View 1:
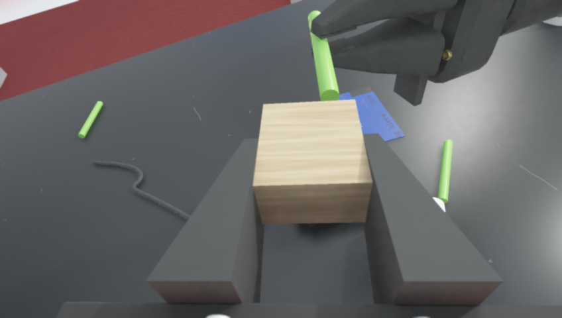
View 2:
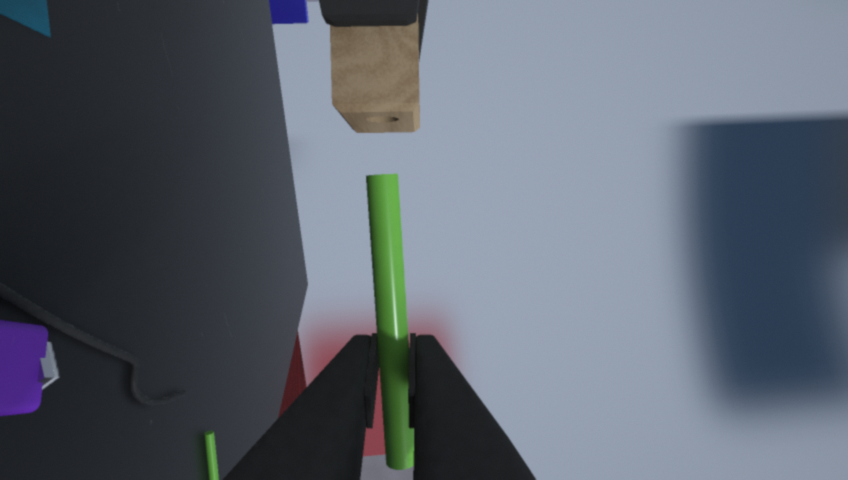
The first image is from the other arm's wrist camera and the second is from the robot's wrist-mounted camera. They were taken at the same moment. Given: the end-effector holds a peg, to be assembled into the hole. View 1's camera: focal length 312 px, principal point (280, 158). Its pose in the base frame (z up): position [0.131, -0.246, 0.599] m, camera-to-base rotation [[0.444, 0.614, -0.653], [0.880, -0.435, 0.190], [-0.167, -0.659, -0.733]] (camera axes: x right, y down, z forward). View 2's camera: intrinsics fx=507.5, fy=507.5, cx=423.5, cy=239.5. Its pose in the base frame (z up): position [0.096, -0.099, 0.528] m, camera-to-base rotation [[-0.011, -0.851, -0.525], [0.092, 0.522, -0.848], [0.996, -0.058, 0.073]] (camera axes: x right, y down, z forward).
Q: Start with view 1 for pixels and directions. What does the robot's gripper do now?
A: Swing the peg's rear end 2 degrees to the right and 3 degrees further from the camera, pivoting on its tip. Shift the peg 3 mm to the left. Then guide it straight in.
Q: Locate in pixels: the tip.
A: (329, 97)
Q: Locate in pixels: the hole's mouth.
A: (323, 118)
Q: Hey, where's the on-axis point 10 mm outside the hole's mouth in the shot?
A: (322, 101)
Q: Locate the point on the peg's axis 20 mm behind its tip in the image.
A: (324, 66)
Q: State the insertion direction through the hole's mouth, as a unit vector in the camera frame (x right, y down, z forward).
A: [-0.04, 0.72, -0.69]
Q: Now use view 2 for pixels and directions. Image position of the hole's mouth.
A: (382, 119)
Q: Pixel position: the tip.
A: (381, 174)
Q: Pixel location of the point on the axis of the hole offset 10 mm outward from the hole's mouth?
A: (383, 165)
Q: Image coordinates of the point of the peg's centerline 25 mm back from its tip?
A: (389, 289)
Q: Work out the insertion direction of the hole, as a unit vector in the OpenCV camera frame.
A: [-0.02, -1.00, -0.05]
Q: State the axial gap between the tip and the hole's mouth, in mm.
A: 12
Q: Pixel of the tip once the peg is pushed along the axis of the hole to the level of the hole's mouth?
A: (380, 116)
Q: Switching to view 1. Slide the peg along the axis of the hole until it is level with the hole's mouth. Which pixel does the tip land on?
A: (332, 118)
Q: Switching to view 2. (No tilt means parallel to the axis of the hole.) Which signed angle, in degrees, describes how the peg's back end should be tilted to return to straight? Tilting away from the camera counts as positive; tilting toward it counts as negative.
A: -3°
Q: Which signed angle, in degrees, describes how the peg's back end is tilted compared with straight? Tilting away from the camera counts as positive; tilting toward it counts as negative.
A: +3°
